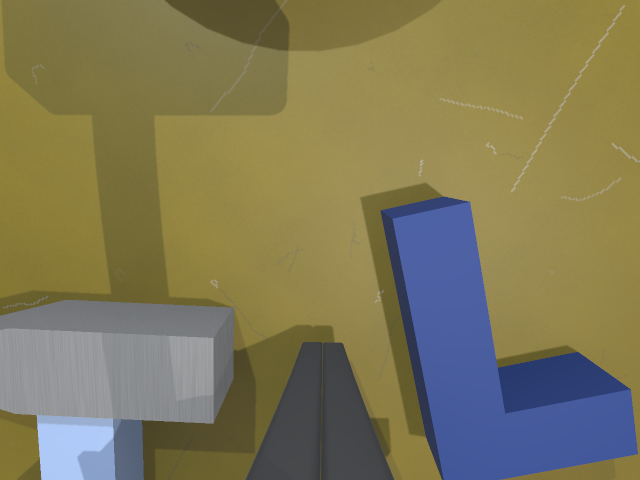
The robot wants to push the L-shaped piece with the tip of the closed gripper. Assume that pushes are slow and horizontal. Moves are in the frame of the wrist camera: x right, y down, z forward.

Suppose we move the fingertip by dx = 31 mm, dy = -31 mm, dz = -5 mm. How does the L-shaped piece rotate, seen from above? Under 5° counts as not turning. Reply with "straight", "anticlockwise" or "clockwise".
clockwise

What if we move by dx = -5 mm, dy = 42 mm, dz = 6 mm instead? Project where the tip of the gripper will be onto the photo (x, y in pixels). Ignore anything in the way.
(307, 472)

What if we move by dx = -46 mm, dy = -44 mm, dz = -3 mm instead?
(178, 217)

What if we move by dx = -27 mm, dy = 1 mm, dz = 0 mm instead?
(239, 357)
